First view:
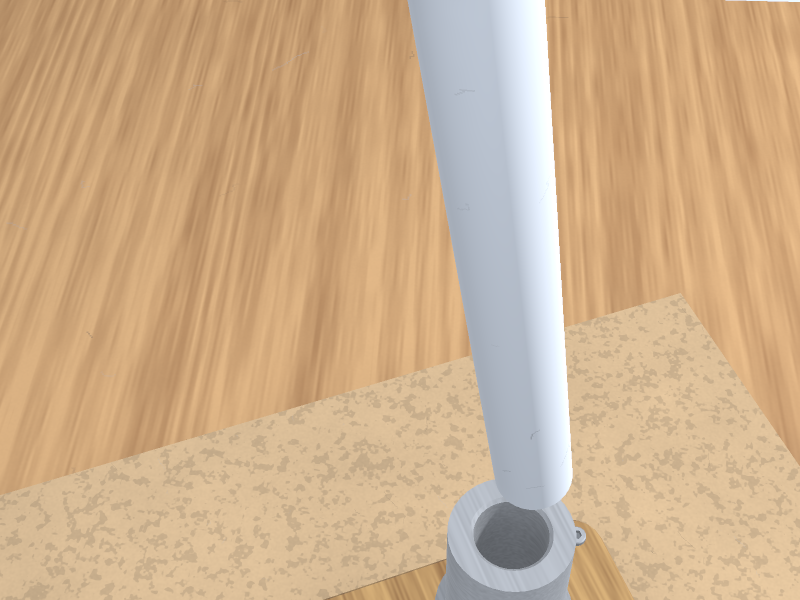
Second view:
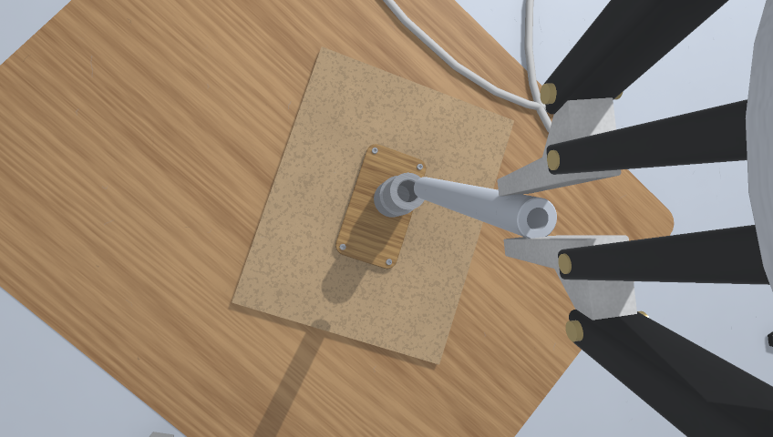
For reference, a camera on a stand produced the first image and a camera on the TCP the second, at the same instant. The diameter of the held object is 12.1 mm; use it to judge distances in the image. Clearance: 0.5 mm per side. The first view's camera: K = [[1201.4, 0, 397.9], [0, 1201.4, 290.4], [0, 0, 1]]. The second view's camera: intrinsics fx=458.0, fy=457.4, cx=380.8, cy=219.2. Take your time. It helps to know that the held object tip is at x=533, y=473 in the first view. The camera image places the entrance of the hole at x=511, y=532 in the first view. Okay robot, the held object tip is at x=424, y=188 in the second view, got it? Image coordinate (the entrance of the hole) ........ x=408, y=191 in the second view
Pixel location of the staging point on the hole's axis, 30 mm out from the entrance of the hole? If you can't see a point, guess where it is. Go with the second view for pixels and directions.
x=420, y=185
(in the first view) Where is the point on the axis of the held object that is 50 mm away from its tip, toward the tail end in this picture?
x=512, y=296
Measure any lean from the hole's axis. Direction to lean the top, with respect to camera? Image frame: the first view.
Away from the camera.
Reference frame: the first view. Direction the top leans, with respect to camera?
Toward the camera.
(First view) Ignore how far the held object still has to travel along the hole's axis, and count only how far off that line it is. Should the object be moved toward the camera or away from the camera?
away from the camera
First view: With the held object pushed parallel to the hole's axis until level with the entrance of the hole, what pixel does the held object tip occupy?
x=523, y=550
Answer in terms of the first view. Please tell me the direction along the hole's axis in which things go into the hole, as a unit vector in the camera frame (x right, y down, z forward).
[0.02, 0.66, 0.75]
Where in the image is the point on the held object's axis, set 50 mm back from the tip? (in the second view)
x=453, y=196
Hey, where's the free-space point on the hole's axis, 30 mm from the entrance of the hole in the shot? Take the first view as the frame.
x=522, y=434
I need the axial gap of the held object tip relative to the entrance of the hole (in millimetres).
24 mm
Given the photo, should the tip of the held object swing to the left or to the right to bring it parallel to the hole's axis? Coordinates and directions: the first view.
Left
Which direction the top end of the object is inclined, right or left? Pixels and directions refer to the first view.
It is inclined to the left.
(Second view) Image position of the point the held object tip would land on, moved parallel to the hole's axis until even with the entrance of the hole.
x=414, y=192
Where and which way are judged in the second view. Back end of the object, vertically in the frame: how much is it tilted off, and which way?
10°, down
